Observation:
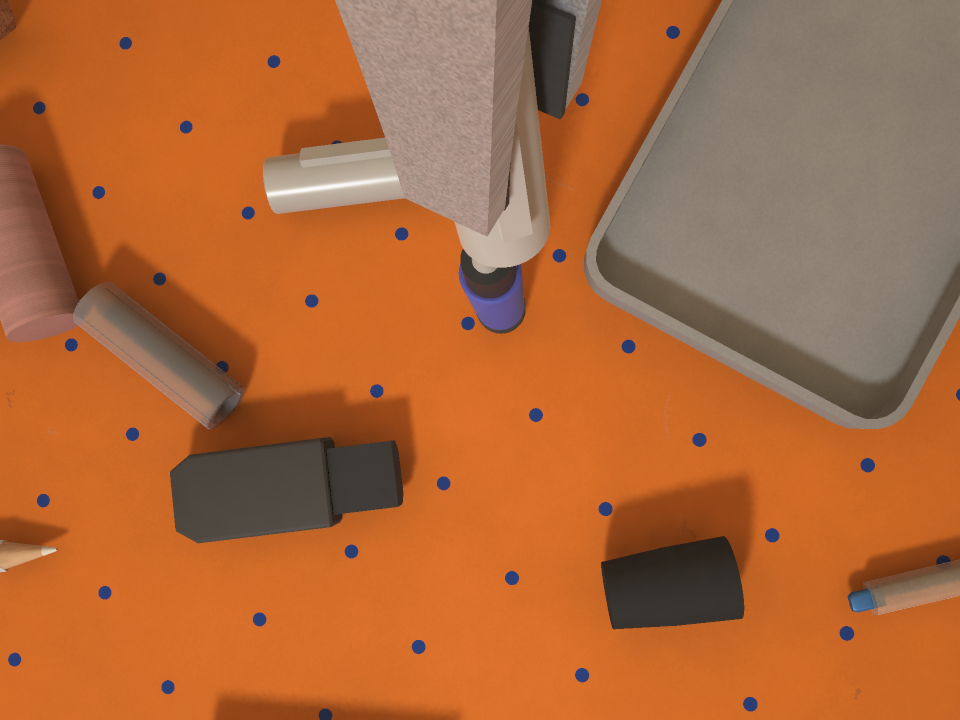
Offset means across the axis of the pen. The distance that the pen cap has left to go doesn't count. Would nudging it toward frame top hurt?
Yes
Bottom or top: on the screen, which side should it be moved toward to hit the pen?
bottom
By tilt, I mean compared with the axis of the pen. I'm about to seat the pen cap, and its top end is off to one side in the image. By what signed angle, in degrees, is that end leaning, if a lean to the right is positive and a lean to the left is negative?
-4°
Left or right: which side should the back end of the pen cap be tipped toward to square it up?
Right
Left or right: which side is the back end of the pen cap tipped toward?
Left
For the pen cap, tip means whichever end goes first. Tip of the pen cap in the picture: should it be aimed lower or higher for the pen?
higher
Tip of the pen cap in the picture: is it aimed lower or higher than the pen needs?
lower
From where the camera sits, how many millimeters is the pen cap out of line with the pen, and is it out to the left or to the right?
4.0 mm, to the right
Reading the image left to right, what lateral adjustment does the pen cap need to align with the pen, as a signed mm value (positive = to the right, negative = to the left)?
-4.0 mm
